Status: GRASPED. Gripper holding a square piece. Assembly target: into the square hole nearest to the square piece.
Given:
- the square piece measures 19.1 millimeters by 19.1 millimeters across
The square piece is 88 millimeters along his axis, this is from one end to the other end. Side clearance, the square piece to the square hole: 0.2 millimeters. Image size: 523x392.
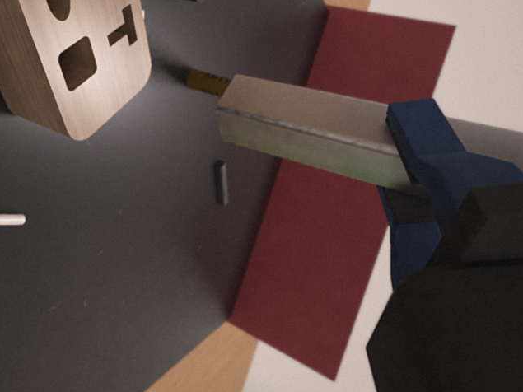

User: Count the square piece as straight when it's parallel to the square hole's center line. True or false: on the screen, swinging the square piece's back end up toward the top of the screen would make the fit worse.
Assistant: True
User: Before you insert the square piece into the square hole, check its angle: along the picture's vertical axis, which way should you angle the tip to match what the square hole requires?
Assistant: Up
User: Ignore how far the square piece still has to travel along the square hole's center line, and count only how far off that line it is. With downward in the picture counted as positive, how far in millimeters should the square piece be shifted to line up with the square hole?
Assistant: +1 mm
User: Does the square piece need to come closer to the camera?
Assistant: Yes.
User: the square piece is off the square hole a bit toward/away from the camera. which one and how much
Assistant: away, 1 mm
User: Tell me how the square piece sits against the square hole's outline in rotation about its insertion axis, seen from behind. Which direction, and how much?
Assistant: Counterclockwise, 9 degrees
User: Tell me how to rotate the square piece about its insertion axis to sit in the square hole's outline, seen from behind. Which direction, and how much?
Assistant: Clockwise, 9 degrees
